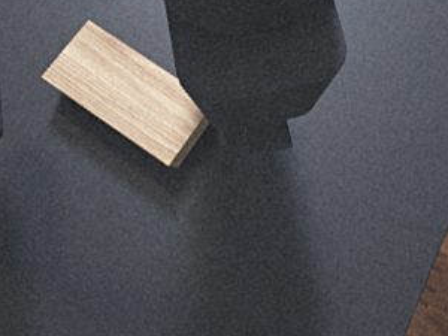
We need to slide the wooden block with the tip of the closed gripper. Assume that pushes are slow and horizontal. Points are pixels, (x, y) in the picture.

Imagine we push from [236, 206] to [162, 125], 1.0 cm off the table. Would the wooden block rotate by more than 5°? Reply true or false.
false
